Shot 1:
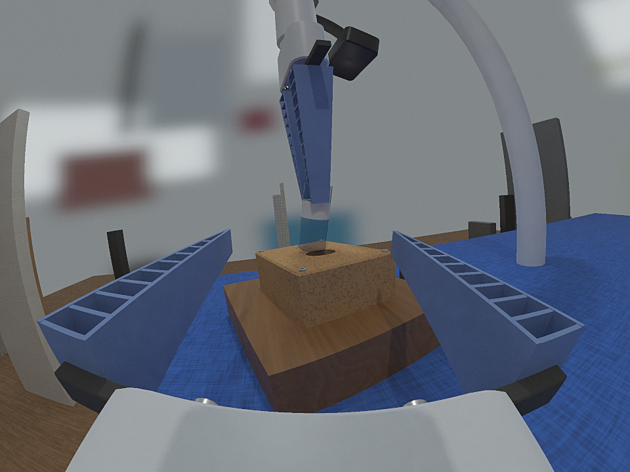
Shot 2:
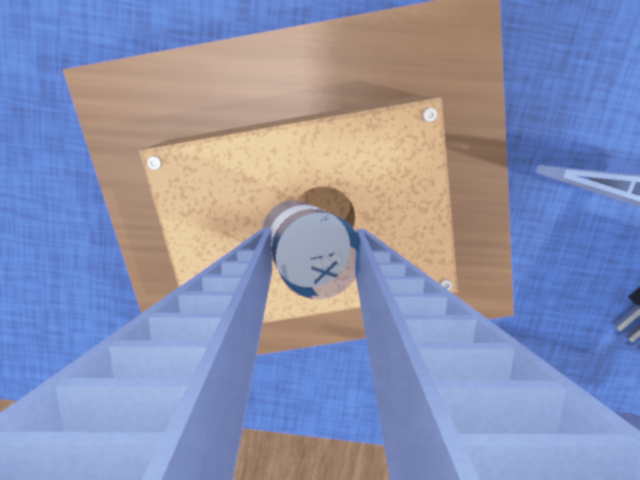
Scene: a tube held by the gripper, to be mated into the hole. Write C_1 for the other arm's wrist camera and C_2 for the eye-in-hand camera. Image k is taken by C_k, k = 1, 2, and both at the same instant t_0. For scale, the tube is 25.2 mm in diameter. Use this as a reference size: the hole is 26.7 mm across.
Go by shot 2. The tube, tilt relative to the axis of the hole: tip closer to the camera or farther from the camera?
farther
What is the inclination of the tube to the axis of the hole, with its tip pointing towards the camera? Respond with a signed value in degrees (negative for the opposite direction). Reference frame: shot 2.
-11
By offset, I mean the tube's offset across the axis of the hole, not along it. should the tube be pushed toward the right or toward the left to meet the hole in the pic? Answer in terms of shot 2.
toward the right
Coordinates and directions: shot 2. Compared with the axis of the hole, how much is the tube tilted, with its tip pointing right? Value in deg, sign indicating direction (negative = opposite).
-10
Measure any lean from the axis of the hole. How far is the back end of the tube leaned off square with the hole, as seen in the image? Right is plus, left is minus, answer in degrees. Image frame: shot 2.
10°
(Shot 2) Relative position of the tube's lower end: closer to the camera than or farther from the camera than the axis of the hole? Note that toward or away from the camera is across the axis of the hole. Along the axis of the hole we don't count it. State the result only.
farther
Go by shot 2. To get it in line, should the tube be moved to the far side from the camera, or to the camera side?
To the camera side, 5.3 mm.
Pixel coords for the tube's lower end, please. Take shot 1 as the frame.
[311, 248]
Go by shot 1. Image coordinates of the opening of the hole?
[320, 252]
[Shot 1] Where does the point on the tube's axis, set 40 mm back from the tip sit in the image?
[316, 205]
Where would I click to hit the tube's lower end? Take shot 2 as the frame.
[293, 231]
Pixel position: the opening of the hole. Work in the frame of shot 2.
[322, 218]
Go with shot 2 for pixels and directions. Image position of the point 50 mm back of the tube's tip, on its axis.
[314, 251]
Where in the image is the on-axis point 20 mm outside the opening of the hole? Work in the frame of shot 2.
[323, 232]
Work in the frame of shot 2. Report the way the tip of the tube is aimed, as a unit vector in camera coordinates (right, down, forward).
[-0.19, -0.14, 0.97]
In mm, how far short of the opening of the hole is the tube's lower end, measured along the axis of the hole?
2.9 mm
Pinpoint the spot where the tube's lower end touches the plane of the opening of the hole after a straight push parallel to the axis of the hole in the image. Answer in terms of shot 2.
[293, 228]
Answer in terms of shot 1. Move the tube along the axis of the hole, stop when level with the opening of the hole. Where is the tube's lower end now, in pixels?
[311, 251]
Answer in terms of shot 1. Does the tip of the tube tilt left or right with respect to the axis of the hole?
left
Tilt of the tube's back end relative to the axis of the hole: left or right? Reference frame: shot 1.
right
